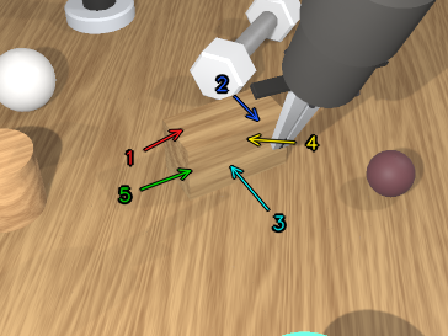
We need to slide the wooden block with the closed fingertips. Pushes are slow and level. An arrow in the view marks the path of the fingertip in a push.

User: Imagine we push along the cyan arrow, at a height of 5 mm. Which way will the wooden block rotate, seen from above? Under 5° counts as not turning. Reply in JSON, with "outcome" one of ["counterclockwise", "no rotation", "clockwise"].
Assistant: {"outcome": "no rotation"}
